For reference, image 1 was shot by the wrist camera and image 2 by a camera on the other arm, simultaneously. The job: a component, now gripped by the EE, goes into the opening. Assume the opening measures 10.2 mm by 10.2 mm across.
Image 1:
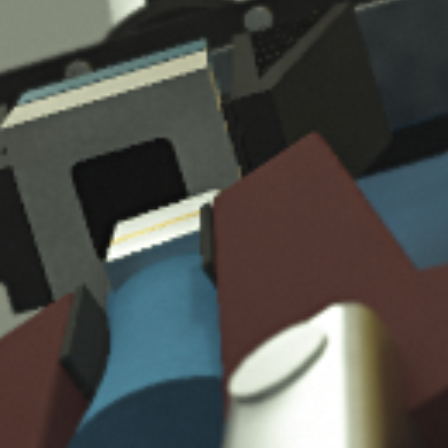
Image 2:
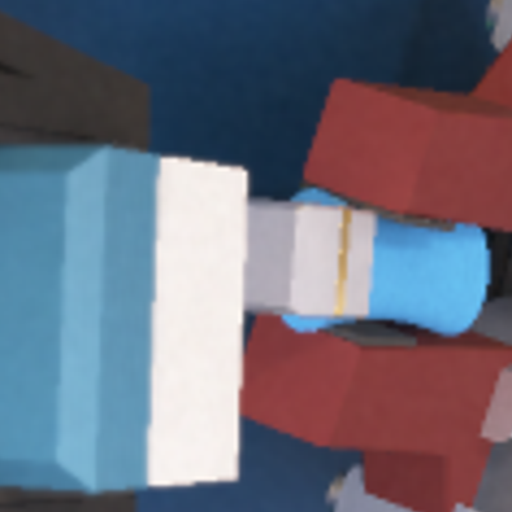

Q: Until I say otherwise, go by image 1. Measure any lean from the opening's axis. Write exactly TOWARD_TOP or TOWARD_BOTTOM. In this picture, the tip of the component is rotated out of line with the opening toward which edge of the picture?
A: TOWARD_BOTTOM
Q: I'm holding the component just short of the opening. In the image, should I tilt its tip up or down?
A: Up
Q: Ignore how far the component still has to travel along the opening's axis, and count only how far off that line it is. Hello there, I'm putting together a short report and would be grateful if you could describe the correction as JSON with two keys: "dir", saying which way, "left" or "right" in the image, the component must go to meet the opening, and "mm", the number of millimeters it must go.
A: {"dir": "left", "mm": 5.2}
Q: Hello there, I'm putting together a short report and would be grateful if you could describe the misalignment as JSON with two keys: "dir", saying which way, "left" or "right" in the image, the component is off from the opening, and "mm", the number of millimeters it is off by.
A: {"dir": "right", "mm": 5.2}
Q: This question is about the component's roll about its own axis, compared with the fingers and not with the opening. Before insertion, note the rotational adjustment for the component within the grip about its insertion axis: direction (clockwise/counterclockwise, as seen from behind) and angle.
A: Counterclockwise, 14°
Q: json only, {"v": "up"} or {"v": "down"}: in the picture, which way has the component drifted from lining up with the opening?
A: {"v": "up"}
